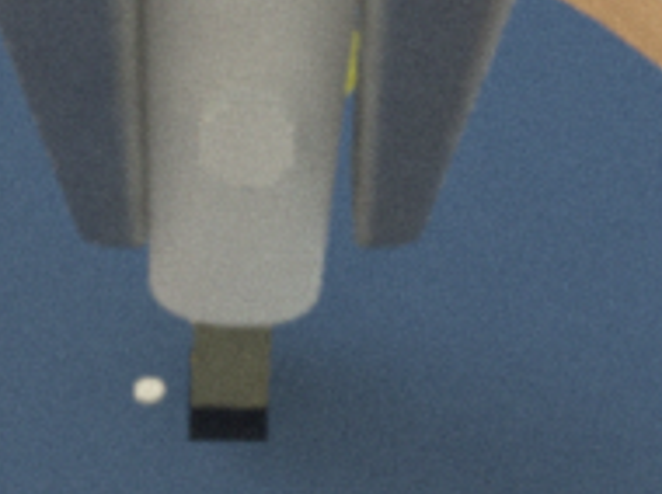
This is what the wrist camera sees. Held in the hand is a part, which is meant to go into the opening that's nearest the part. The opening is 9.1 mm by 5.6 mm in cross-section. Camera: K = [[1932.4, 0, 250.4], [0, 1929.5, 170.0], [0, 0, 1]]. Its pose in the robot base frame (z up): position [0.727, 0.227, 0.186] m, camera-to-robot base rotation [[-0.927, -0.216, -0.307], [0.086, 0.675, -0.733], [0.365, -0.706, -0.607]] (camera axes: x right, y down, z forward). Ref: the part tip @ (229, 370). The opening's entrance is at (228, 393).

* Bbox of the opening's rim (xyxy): [187, 346, 268, 442]
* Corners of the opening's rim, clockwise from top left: (189, 346), (266, 346), (268, 442), (187, 441)
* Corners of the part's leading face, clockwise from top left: (194, 335), (263, 337), (265, 407), (192, 404)
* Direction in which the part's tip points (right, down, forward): [-0.05, 0.87, 0.50]
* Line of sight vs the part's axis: 54 deg
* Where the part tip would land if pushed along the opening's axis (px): (228, 392)

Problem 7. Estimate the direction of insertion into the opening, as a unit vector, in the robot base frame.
[-0.35, 0.03, -0.94]

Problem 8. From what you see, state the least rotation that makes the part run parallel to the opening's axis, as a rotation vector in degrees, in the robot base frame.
[-10, 3, 4]

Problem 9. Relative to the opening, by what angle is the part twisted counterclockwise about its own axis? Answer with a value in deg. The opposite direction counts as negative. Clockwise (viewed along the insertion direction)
0

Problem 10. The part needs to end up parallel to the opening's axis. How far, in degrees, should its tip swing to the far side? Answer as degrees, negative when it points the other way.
11

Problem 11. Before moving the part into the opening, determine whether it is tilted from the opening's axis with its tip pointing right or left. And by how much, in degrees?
2 deg left

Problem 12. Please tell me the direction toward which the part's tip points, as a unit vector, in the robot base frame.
[-0.29, 0.22, -0.93]

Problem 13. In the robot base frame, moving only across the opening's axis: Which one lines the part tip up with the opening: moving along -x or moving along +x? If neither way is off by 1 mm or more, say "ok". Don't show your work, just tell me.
ok

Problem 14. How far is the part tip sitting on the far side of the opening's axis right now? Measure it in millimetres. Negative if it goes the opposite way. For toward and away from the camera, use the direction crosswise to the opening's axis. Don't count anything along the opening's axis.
0.1
